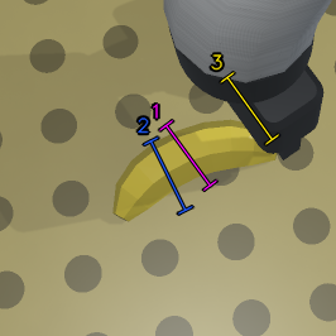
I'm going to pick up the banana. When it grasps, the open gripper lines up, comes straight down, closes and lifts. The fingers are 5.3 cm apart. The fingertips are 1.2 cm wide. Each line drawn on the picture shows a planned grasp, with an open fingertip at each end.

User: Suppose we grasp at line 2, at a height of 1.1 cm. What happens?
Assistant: It's held firmly, and lifts cleanly.
